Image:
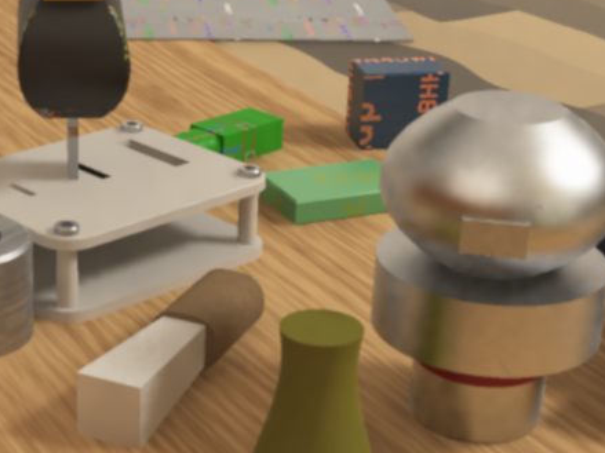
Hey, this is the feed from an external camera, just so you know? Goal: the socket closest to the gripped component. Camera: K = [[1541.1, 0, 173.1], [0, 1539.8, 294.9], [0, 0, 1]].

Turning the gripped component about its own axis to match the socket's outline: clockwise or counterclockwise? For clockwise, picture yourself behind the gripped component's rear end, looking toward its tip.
counterclockwise
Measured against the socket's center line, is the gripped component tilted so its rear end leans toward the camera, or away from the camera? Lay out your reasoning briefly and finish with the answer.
If it were straight, the gripped component would be seen about 70° from end-on
It's seen about 63° from end-on
Its rear end leans 70 - 63 = 7° toward the camera, so its tip points away from the camera
Final answer: toward
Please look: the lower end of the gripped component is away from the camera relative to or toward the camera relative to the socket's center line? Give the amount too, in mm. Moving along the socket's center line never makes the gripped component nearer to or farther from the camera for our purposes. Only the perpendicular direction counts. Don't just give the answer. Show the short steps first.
Tip at (72, 168), socket at (89, 170)
Gap along the axis ≈ 0.9 mm
Pushed straight in, it lands at (72, 171)
Its miss has a component of 1.0 px toward the camera
Scale that way ≈ 1.33 px/mm
Offset = 1.0 / 1.33 = 0.8 mm
Final answer: toward, 0.8 mm
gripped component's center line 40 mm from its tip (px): (71, 23)
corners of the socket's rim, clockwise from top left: (67, 164), (76, 161), (111, 176), (102, 179)
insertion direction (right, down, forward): [-0.02, 0.91, 0.42]
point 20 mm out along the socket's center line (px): (89, 96)
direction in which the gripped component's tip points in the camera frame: [-0.03, 0.85, 0.52]
